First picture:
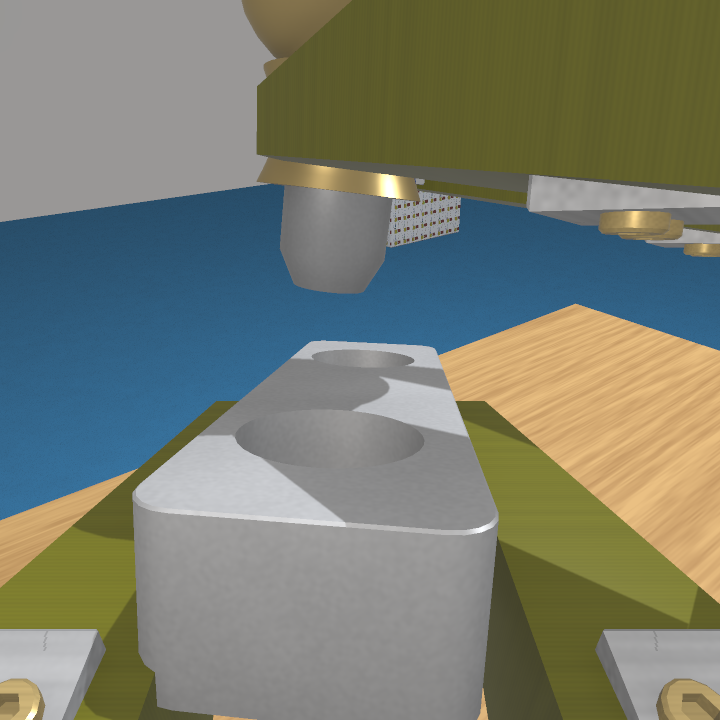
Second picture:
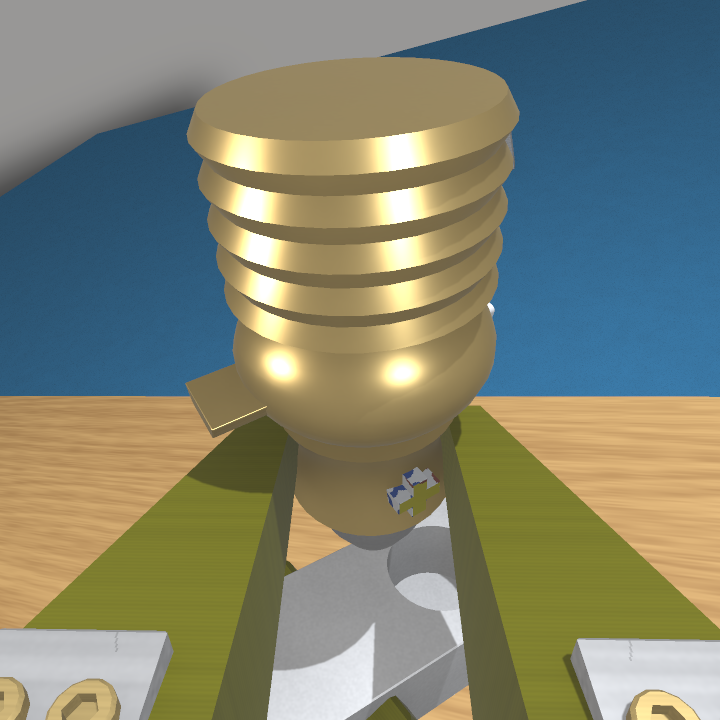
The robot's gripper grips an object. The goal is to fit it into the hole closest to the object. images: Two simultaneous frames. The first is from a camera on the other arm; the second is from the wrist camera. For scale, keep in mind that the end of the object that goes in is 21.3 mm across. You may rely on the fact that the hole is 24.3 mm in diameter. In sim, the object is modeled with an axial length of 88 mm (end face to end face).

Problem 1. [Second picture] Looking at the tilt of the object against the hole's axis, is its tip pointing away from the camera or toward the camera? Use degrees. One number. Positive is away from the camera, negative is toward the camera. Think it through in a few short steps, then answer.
If it were straight, the object would be seen about 42° from end-on
It's seen about 35° from end-on
Its tail end leans 42 - 35 = 7° toward the camera, so its tip points away from the camera
Answer: 7
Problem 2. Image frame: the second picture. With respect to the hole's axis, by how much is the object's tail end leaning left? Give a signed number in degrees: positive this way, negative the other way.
1
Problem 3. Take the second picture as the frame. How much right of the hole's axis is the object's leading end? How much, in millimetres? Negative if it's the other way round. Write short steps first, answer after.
Tip at [373, 521], hole at [437, 565]
Gap along the axis ≈ 16.9 mm
Pushed straight in, it lands at [373, 570]
Its miss has a component of 64.1 px left
Scale that way ≈ 4.21 px/mm
Offset = 64.1 / 4.21 = 15.2 mm
Answer: -15.2
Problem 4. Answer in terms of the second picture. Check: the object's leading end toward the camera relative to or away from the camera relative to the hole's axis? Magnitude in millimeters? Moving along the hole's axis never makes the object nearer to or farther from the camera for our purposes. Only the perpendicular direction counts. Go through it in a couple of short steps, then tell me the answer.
The second picture: tip at [373, 521], hole at [437, 565]
The first picture: tip at [328, 286], hole at [363, 357]
Let g be the gap along the axis, d the offset away from the second picture's camera, and s the offset to the right in the second picture
s ≈ -15.2 mm
In the second picture it looks 7.0 mm out along the axis: 0.62 g + 0.78 d + 0.07 s = 7.0
In the first picture it looks 14.4 mm out along the axis: 0.99 g + 0.11 d + 0.13 s = 14.4
Solving: g = 16.9 mm, d = -3.1 mm
Answer: toward, 3.1 mm
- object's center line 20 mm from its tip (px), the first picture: [339, 185]
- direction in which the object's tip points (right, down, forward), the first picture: [-0.12, 0.95, 0.29]
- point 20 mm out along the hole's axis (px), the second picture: [443, 505]
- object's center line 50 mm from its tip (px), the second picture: [363, 341]
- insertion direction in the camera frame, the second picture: [0.02, 0.84, 0.54]
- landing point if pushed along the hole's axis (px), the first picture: [326, 367]
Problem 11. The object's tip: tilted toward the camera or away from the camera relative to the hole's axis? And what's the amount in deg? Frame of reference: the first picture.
away, 6°
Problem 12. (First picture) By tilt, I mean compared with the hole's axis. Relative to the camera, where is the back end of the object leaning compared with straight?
Toward the camera
